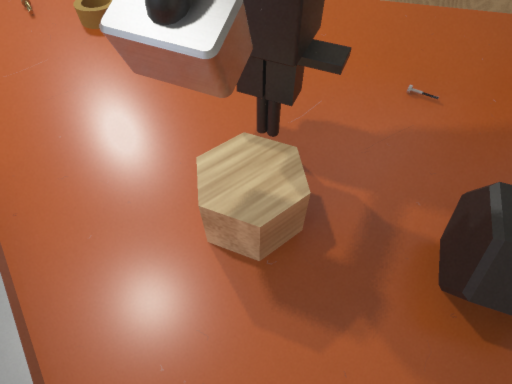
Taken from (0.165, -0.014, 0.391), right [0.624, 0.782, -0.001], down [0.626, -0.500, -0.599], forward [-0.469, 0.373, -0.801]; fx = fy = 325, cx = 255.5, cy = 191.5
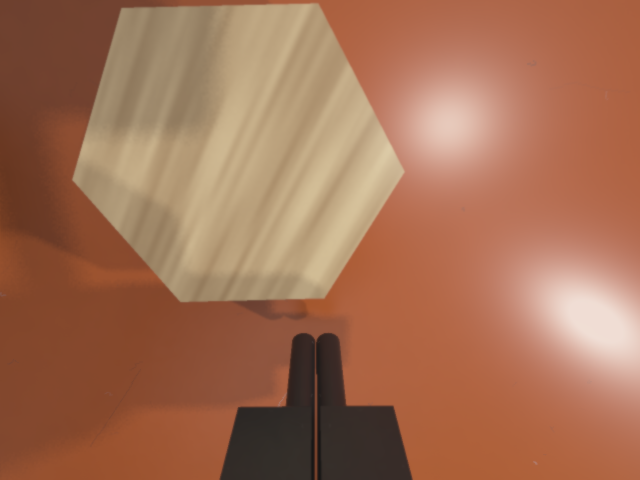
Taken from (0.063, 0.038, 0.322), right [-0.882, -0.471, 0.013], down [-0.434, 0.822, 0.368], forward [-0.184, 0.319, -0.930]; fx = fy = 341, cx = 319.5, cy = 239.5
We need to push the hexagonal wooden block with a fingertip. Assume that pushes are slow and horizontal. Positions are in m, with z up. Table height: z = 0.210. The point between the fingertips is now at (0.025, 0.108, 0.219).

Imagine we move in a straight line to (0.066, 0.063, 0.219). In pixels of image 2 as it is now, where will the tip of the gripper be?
(266, 180)

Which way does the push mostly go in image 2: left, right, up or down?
up

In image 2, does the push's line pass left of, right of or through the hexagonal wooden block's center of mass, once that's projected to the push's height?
Through it

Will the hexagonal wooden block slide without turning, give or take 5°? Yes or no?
Yes
